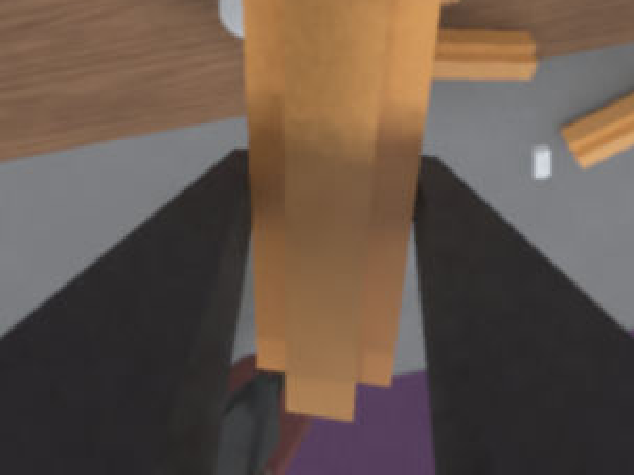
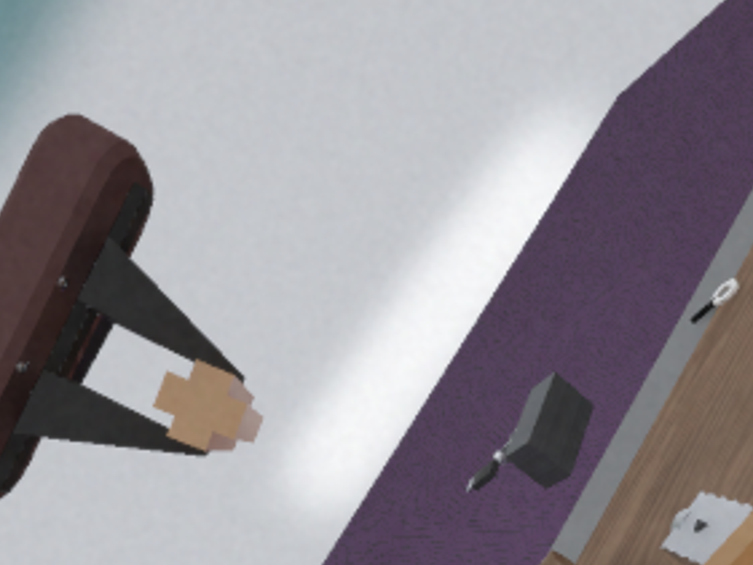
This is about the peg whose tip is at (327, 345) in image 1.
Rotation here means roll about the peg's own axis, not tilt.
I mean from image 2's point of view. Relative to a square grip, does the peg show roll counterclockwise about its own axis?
Yes
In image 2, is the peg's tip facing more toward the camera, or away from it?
Toward
